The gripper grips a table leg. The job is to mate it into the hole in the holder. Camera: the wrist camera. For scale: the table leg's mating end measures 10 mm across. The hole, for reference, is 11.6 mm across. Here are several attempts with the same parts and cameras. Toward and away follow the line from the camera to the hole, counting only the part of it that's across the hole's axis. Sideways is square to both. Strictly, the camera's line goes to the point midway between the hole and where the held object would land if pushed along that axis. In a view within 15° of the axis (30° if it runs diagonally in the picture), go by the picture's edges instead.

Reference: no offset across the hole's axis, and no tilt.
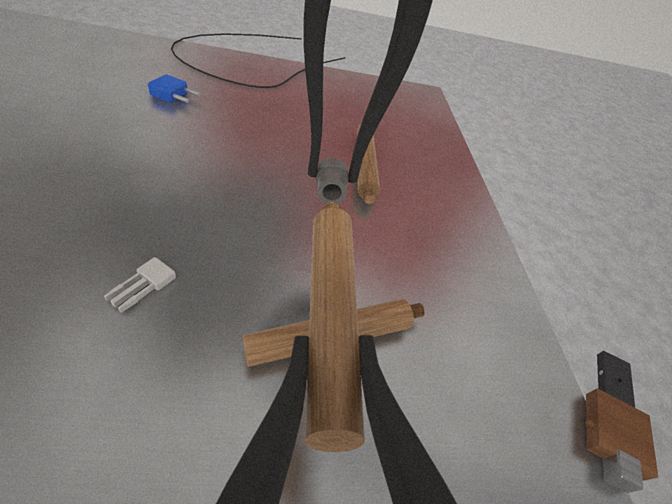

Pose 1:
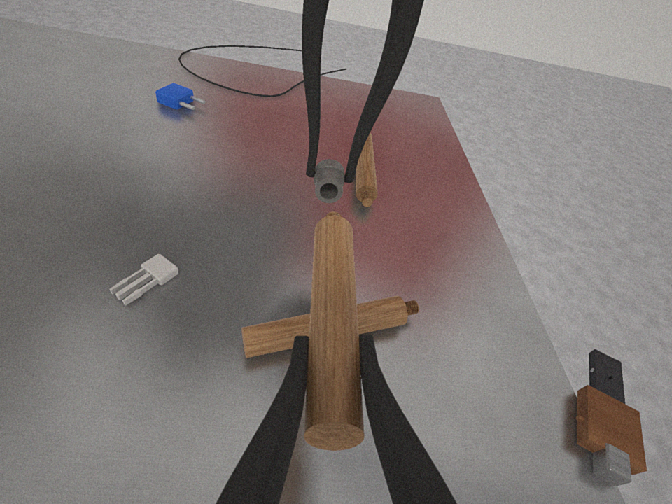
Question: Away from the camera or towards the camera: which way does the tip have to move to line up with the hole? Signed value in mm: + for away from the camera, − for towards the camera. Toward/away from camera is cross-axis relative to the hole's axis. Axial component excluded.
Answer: -2.4
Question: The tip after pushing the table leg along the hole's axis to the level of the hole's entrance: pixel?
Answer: [333, 194]

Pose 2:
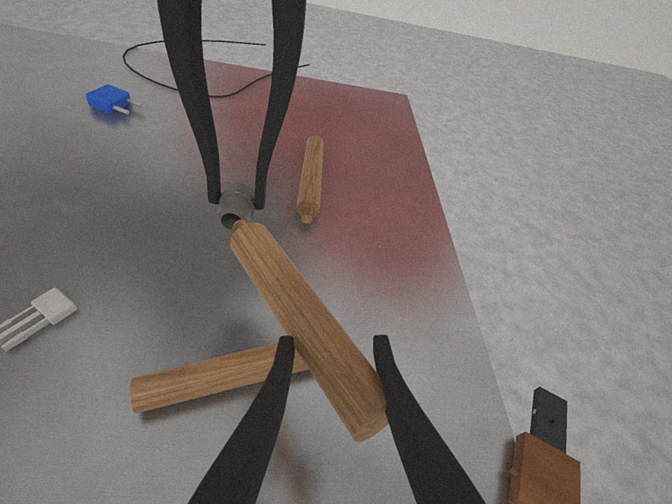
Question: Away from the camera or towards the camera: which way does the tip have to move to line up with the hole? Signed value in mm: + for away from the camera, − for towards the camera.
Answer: 2.5
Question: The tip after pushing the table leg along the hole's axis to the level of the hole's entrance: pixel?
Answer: [242, 221]

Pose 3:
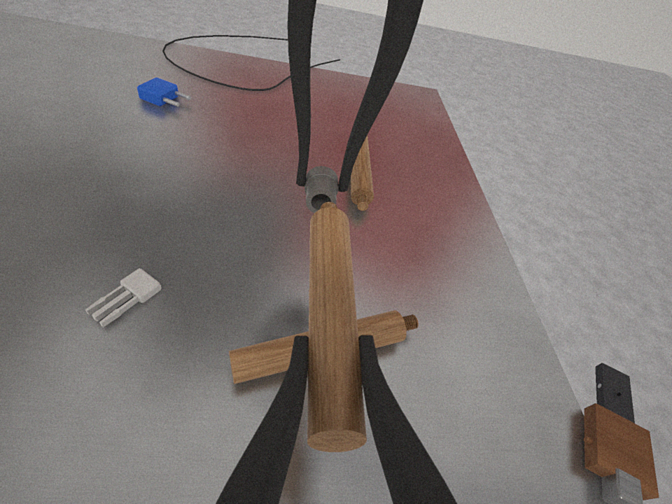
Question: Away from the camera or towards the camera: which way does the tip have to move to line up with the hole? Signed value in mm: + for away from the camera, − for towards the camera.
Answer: 0.5
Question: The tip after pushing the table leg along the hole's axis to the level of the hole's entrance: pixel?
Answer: [328, 201]

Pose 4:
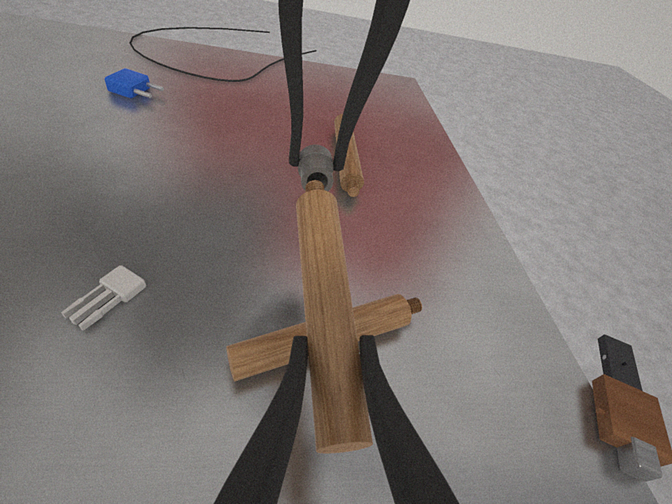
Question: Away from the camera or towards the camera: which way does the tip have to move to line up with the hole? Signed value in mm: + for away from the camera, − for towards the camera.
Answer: 0.9
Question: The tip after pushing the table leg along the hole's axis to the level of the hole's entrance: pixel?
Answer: [313, 180]

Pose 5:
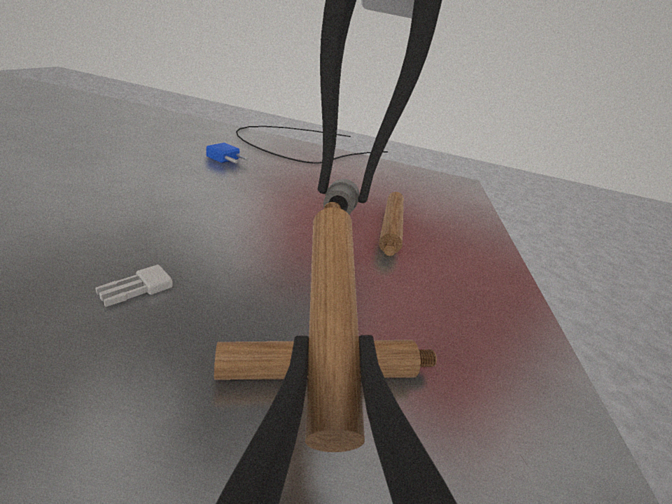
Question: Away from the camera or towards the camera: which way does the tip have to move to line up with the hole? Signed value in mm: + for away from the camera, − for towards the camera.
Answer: -1.0
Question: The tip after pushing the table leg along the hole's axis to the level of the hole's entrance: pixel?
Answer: [334, 205]

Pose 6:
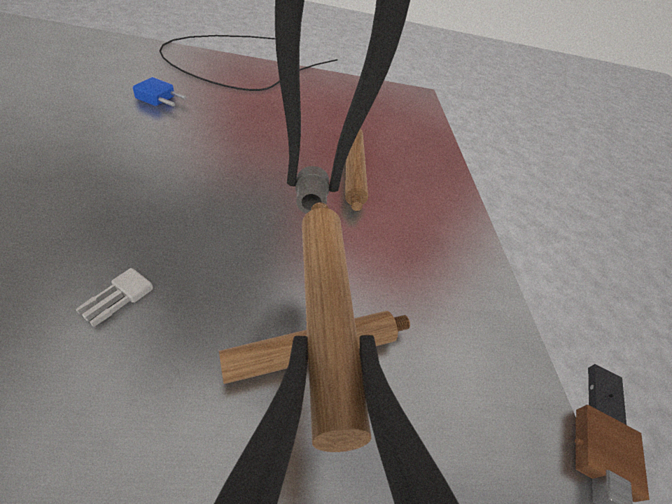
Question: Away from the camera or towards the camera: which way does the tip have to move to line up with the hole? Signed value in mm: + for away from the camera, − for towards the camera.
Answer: 0.4
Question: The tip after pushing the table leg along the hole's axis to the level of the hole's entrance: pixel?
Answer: [320, 202]
